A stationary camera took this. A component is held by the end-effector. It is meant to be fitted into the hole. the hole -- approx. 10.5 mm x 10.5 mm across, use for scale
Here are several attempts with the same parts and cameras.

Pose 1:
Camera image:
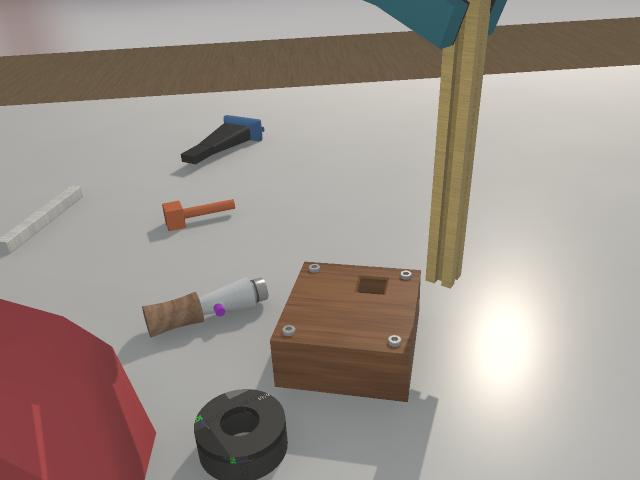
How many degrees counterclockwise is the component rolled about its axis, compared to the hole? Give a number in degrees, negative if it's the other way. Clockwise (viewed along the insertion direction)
-21
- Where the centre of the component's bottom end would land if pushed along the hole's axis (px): (442, 293)

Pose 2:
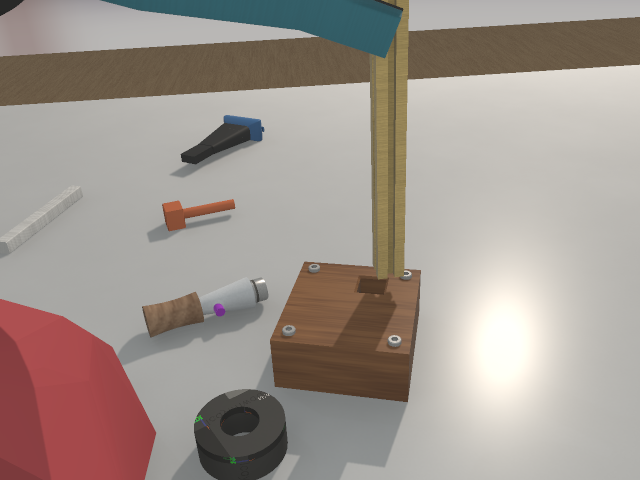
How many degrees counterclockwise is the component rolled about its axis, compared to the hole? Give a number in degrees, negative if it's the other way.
+19
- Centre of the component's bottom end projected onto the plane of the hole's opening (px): (388, 286)

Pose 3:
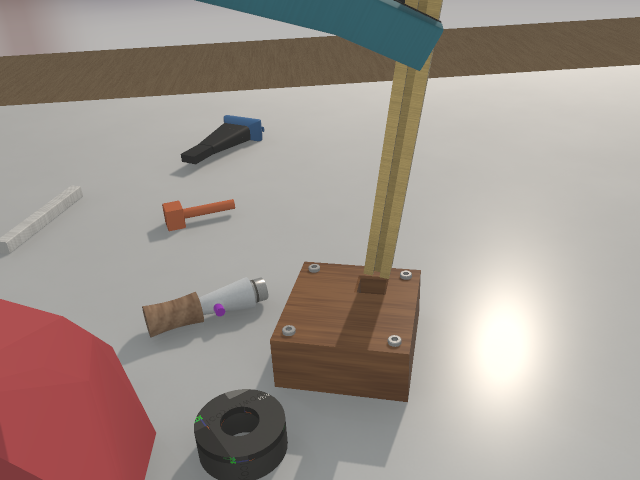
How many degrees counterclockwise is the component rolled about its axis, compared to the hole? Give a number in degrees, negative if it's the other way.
-2
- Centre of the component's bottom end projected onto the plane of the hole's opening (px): (378, 281)

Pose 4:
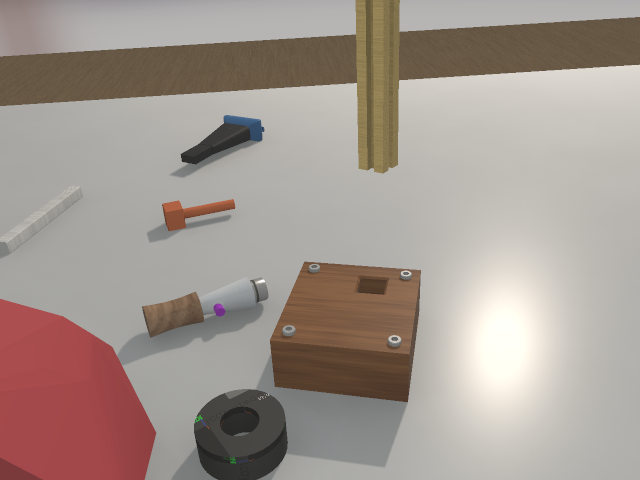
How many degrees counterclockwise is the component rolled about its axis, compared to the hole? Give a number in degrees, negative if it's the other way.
-24
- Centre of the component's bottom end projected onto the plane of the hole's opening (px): (378, 285)

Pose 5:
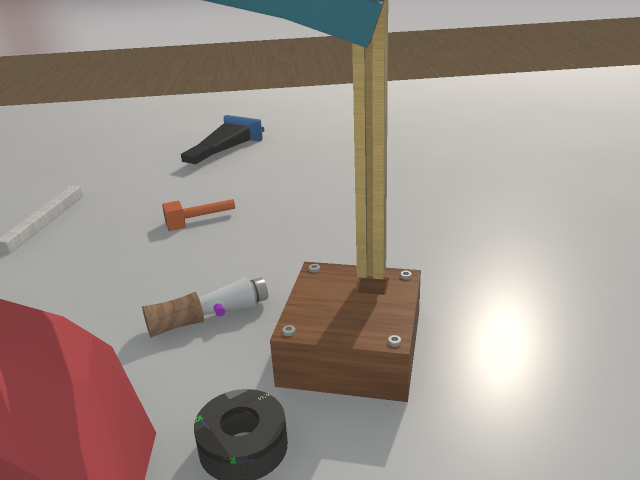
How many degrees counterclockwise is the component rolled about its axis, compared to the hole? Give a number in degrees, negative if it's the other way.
0
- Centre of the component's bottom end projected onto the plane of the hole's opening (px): (371, 284)
